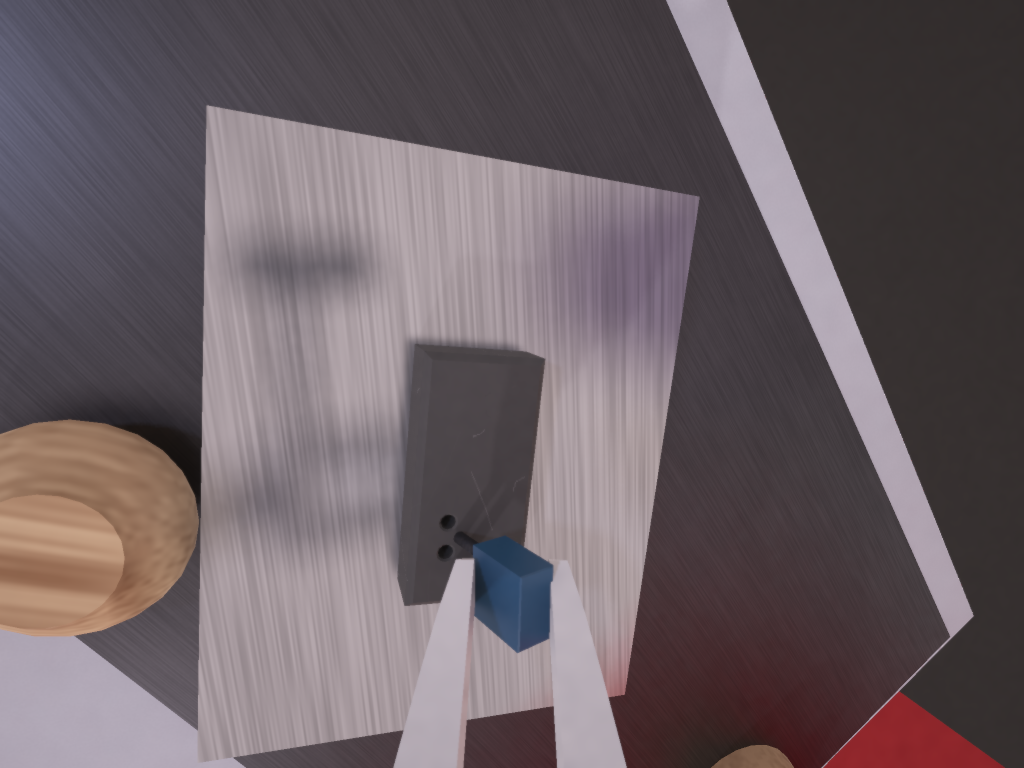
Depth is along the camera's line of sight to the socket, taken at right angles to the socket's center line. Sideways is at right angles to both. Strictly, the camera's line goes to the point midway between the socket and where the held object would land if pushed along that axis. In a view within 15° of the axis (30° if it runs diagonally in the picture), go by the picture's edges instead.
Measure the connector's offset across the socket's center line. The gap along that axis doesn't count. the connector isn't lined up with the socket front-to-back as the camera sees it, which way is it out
back, away from the camera
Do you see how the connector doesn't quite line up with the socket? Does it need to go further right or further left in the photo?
It needs to go further left.
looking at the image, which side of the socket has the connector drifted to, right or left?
right
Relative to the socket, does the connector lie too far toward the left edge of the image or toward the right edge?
It lies too far toward the right edge.
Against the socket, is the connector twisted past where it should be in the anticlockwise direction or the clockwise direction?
anticlockwise
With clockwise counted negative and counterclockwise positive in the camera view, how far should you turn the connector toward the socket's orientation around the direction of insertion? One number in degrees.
-4°
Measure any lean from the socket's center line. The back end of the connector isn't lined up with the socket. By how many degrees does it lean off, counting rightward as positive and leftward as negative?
+17°
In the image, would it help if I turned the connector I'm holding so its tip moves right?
Yes
